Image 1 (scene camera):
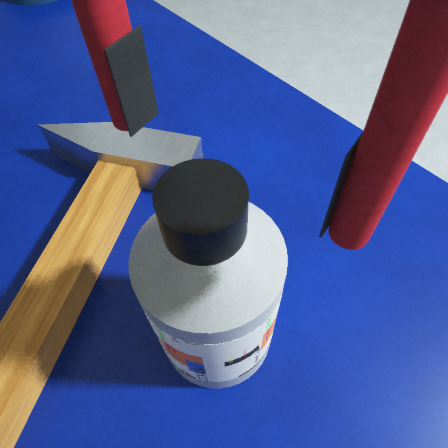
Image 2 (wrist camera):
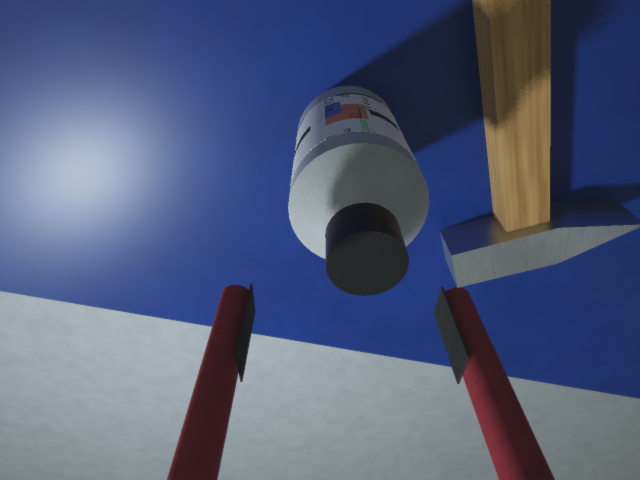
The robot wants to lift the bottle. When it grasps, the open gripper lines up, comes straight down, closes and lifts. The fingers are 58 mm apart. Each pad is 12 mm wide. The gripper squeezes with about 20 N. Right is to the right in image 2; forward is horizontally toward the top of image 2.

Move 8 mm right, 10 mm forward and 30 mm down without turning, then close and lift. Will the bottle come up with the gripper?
Yes

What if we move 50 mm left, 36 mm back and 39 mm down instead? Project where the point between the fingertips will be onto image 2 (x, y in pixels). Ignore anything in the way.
(226, 296)

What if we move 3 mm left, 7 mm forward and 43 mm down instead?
(333, 210)

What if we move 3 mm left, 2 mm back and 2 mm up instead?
(336, 307)

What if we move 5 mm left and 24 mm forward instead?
(332, 236)

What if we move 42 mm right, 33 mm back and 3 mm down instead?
(455, 358)

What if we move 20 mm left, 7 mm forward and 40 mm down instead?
(289, 214)

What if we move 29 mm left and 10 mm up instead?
(250, 323)
